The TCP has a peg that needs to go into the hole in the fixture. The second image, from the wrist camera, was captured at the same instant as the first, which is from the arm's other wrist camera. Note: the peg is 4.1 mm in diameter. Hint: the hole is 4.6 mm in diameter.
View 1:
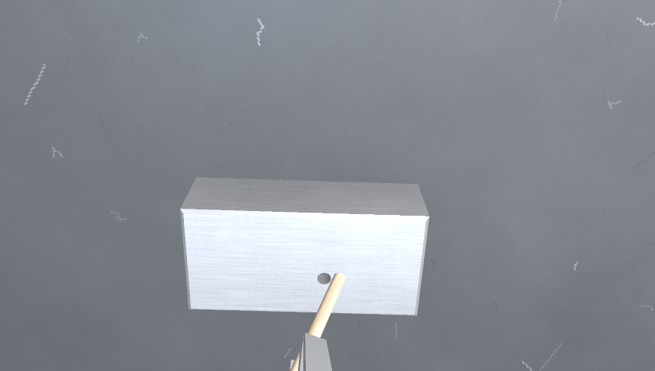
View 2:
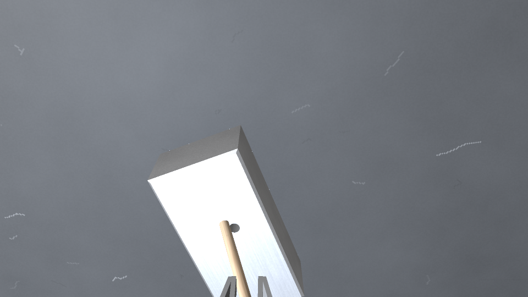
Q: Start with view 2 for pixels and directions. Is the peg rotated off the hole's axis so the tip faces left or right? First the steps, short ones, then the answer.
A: Tip at (224, 223)
30 mm back along its center line: (241, 283)
If it were straight, that would be at (217, 272)
The difference has a component of 25.6 px right
At about 2.81 px/mm, that's 25.6 / 2.81 = 9.1 mm
Its rear end leans asin(9.1 / 30) = 18° that way, so its tip points left
Answer: left
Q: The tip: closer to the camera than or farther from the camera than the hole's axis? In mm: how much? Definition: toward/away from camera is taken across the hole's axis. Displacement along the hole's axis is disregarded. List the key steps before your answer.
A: View 2: tip at (224, 223), hole at (234, 228)
View 1: tip at (339, 277), hole at (324, 278)
Let g be the gap along the axis, d the offset away from view 2's camera, and s the offset to the right in view 2
s ≈ -4.5 mm
In view 2 it looks -1.4 mm out along the axis: 0.57 g + 0.82 d + 0.02 s = -1.4
In view 1 it looks -0.4 mm out along the axis: 0.56 g - 0.42 d + 0.72 s = -0.4
Solving: g = 2.5 mm, d = -3.4 mm
Answer: closer, 3.4 mm
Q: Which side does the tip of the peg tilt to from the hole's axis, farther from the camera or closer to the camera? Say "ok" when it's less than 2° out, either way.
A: closer
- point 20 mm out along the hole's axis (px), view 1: (323, 316)
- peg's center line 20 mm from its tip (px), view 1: (319, 321)
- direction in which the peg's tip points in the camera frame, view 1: [0.32, -0.54, 0.78]
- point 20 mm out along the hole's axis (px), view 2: (231, 258)
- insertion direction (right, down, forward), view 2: [0.00, -0.42, 0.91]
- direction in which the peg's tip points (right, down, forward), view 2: [-0.28, -0.60, 0.75]
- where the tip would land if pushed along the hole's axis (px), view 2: (224, 220)
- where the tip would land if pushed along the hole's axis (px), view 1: (339, 273)
